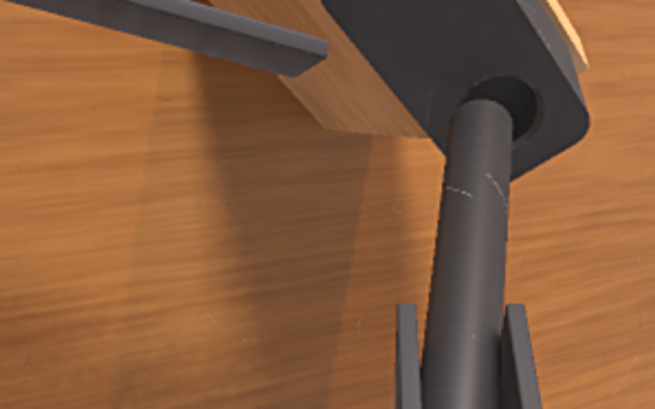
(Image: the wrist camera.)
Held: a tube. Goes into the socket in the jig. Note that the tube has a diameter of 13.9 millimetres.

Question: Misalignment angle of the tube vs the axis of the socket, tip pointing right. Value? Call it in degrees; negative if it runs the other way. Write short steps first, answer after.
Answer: Tip at (480, 127)
50 mm back along its center line: (466, 294)
If it were straight, that would be at (504, 280)
The difference has a component of 39.7 px left
At about 5.52 px/mm, that's 39.7 / 5.52 = 7.2 mm
Its back end leans asin(7.2 / 50) = 8° that way, so its tip points right
Final answer: +8
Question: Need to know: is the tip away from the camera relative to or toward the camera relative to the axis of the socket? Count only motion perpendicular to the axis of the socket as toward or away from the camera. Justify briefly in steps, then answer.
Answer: Tip at (480, 127), socket at (499, 114)
Gap along the axis ≈ 9.0 mm
Pushed straight in, it lands at (477, 105)
Its miss has a component of 14.4 px toward the camera
Scale that way ≈ 3.89 px/mm
Offset = 14.4 / 3.89 = 3.7 mm
Final answer: Toward
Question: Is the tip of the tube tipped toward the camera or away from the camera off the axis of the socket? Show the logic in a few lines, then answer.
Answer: If it were straight, the tube would be seen about 33° from end-on
It's seen about 36° from end-on
Its back end leans 36 - 33 = 3° away from the camera, so its tip points toward the camera
Final answer: Toward
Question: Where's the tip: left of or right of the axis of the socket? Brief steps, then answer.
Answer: Tip at (480, 127), socket at (499, 114)
Gap along the axis ≈ 9.0 mm
Pushed straight in, it lands at (477, 105)
Its miss has a component of 20.4 px left
Scale that way ≈ 4.49 px/mm
Offset = 20.4 / 4.49 = 4.5 mm
Final answer: Left
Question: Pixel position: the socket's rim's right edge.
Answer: (538, 106)
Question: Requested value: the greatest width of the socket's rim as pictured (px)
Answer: 79
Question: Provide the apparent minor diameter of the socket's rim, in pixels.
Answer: 67
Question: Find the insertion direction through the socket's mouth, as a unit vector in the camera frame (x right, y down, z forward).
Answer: [0.00, -0.76, 0.65]
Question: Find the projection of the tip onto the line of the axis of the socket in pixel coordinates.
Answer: (503, 136)
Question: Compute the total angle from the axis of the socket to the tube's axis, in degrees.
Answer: 9
